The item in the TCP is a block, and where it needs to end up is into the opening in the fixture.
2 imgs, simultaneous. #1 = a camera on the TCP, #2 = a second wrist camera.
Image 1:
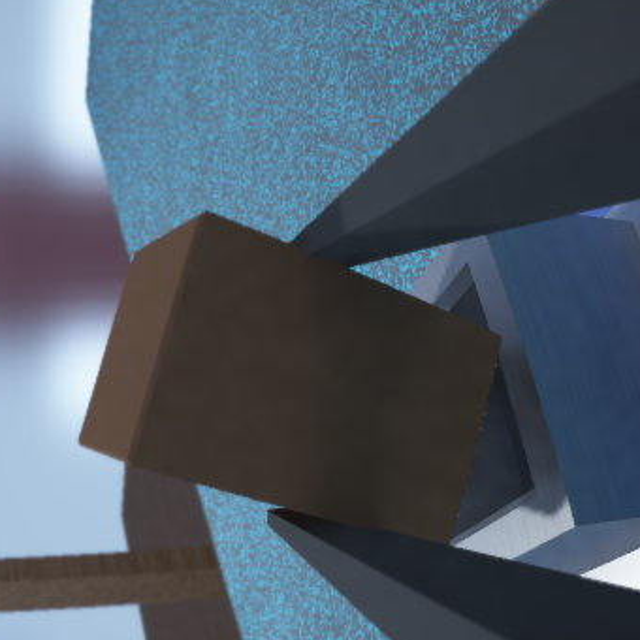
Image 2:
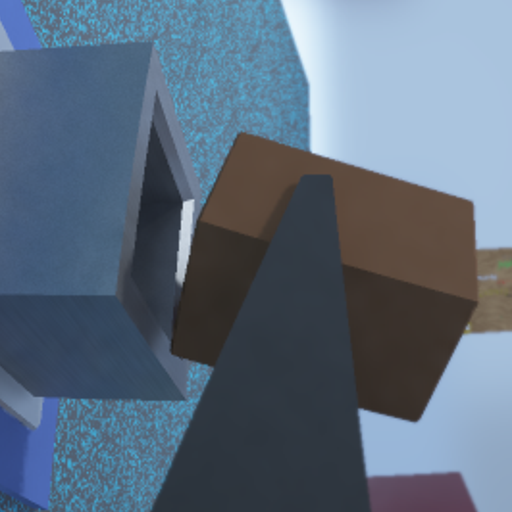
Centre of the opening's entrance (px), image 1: (444, 424)
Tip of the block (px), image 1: (417, 436)
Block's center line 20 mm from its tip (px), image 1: (311, 400)
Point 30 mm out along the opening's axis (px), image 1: (277, 431)
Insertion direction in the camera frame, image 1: [0.98, -0.03, 0.22]
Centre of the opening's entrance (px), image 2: (167, 231)
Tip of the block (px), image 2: (203, 239)
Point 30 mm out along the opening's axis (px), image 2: (319, 227)
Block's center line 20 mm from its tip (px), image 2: (304, 270)
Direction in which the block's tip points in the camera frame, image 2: [-0.95, -0.29, -0.09]
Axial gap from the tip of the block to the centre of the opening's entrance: 8.2 mm
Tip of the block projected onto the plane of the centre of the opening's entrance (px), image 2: (161, 240)
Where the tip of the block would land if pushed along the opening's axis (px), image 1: (460, 434)
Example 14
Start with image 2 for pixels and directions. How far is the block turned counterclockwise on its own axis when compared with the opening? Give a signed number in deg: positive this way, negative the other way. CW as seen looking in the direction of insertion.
-26
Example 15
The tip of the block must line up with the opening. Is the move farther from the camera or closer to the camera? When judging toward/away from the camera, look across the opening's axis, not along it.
Farther
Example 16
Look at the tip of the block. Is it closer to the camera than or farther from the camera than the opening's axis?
Closer
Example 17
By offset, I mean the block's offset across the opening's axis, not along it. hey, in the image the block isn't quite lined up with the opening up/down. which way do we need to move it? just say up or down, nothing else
up
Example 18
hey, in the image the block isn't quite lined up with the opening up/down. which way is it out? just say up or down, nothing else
down
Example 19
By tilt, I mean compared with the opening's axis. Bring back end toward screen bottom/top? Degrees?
Toward screen top, 19°
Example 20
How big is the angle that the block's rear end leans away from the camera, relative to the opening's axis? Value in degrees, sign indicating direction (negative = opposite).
+6
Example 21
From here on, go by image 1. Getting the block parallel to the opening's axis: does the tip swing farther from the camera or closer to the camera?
Closer
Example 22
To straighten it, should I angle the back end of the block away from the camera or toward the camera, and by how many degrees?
Away from the camera, 8 degrees
